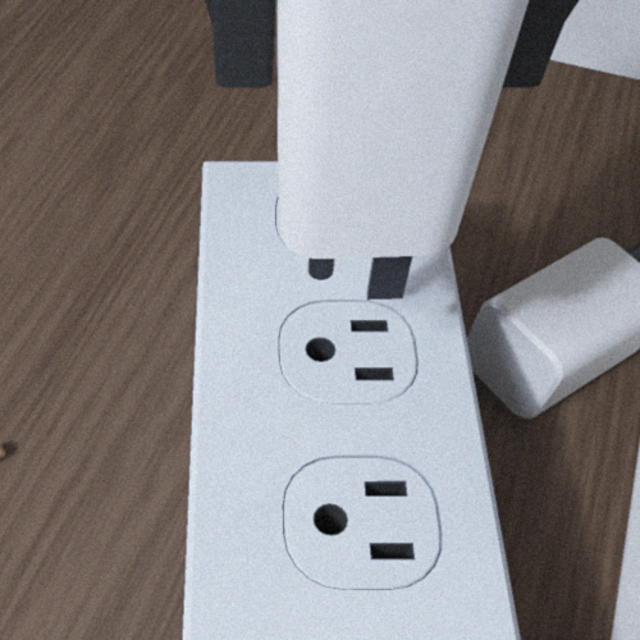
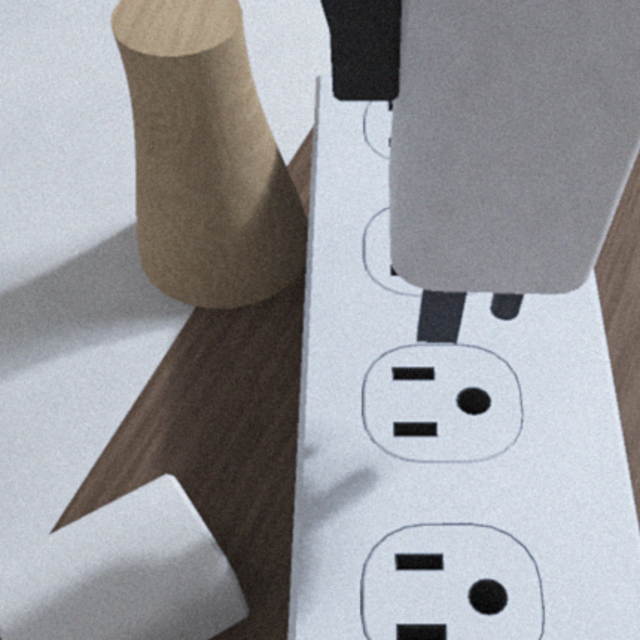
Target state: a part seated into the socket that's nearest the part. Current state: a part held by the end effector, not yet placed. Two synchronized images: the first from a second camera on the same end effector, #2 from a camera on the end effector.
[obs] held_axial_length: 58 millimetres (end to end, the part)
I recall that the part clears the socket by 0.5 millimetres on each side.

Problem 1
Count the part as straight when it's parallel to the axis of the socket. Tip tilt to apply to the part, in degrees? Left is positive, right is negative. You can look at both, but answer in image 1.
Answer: +2°

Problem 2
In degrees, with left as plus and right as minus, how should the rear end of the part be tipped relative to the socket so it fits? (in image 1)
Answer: -2°

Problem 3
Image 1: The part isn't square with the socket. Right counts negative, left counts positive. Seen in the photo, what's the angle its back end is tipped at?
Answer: 2°

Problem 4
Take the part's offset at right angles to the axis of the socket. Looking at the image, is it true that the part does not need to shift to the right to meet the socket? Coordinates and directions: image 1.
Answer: No

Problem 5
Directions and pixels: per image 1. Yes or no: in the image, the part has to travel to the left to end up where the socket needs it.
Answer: No
